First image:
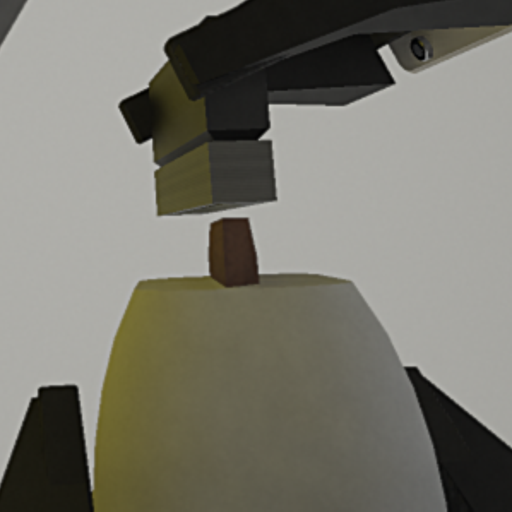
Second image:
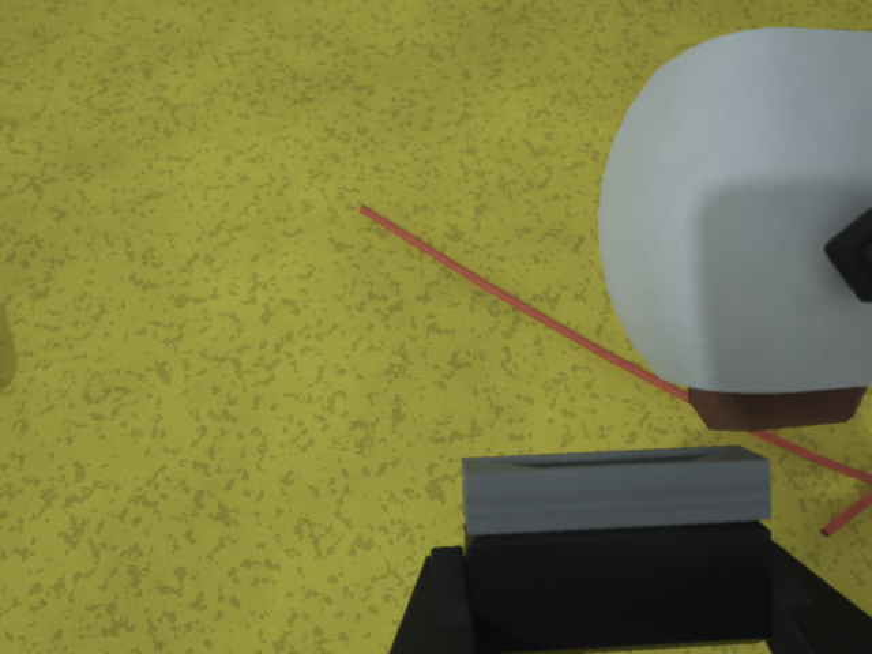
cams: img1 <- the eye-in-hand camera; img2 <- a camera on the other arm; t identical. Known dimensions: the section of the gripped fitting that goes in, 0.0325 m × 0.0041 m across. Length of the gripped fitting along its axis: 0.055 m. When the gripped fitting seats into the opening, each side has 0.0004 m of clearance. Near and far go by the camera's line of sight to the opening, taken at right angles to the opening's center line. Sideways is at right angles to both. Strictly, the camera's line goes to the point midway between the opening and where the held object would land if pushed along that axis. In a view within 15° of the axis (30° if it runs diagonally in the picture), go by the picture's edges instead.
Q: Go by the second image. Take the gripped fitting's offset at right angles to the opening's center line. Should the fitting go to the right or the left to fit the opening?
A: It should go to the left.

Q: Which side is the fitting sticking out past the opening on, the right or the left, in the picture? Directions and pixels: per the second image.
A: right

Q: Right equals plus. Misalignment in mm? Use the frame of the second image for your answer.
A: 25.3 mm

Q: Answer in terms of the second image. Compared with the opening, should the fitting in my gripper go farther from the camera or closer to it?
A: It should go closer to the camera.
